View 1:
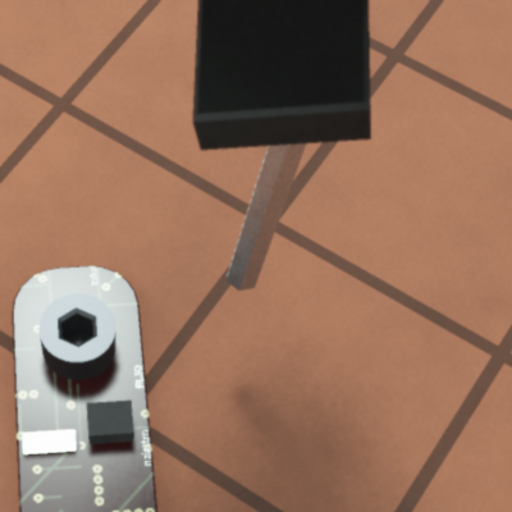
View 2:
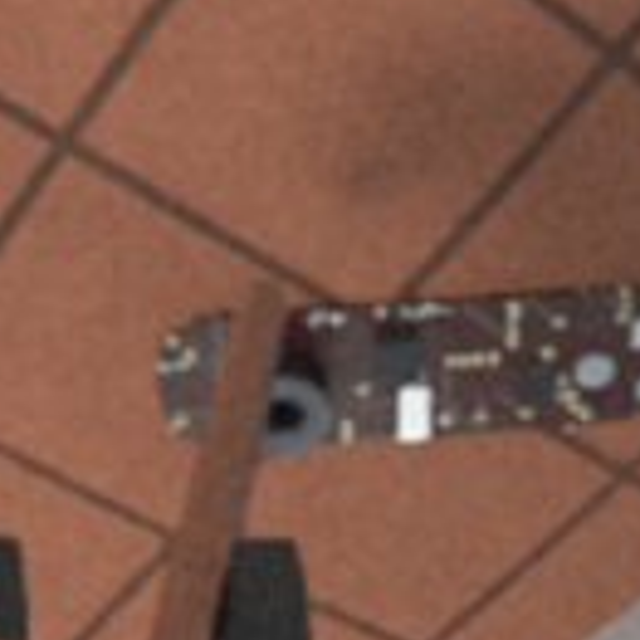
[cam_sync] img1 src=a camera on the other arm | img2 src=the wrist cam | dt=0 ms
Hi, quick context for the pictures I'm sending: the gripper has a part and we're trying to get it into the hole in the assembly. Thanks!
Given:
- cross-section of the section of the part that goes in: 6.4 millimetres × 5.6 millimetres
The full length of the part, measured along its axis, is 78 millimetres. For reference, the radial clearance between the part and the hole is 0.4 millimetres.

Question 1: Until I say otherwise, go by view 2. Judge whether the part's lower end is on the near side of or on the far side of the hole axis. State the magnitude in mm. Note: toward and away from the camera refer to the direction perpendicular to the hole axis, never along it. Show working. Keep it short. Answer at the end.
View 2: leading end at (263, 297), hole at (281, 418)
View 1: leading end at (241, 278), hole at (77, 327)
Let g be the gap along the axis, d the offset away from view 2's camera, and s the offset to the right in view 2
s ≈ -2.1 mm
In view 2 it looks -15.6 mm out along the axis: 0.63 g + 0.78 d + 0.01 s = -15.6
In view 1 it looks 31.6 mm across the axis (right is positive): -1.0 d - 0.05 s = 31.6
Solving: g = 14.3 mm, d = -31.5 mm
=> 31.5 mm to the near side

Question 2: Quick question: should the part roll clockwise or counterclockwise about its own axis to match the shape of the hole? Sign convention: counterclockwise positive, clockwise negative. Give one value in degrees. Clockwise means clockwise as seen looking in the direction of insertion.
+18

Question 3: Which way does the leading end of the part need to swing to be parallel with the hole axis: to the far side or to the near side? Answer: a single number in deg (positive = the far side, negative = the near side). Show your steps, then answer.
If it were straight, the part would be seen about 34° from end-on
It's seen about 28° from end-on
Its tail end leans 34 - 28 = 6° to the near side, so its leading end points to the far side
=> -6

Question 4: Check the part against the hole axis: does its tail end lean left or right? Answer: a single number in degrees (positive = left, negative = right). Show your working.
Leading end at (263, 297)
50 mm back along its center line: (209, 539)
If it were straight, that would be at (266, 583)
The difference has a component of 54.9 px left
At about 10.52 px/mm, that's 54.9 / 10.52 = 5.2 mm
Its tail end leans asin(5.2 / 50) = 6° that way, so its leading end points right
=> +6

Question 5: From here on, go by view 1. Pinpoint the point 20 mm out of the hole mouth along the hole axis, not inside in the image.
(73, 277)

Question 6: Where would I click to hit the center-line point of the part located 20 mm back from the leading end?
(264, 212)

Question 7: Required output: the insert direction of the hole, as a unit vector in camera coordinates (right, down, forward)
[0.01, 0.42, 0.91]

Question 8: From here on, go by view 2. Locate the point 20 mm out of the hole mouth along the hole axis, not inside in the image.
(283, 508)

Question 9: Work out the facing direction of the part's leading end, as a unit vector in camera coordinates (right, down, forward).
[0.12, -0.38, 0.92]

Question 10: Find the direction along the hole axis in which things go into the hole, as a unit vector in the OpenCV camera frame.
[0.02, -0.48, 0.88]

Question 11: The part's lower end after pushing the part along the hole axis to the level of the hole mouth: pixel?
(262, 240)

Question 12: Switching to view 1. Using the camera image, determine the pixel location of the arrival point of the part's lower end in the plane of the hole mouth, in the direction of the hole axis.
(234, 313)

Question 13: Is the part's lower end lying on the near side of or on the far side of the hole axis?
Far side

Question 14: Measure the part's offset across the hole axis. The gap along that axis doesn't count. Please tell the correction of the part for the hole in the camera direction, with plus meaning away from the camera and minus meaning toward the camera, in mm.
-5.1 mm
